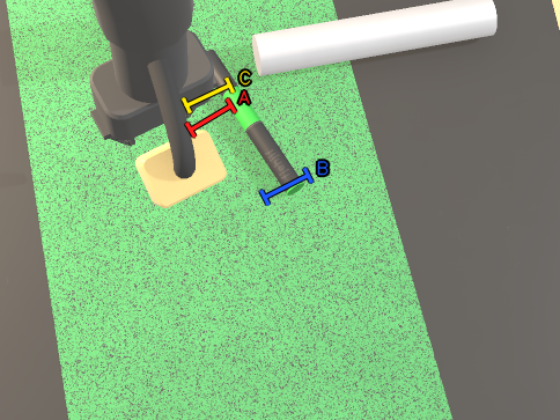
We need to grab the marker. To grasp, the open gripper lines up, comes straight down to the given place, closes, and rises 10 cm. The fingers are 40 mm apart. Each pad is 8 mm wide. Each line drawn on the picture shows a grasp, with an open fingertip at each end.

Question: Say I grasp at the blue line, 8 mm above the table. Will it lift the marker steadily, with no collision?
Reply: Yes.
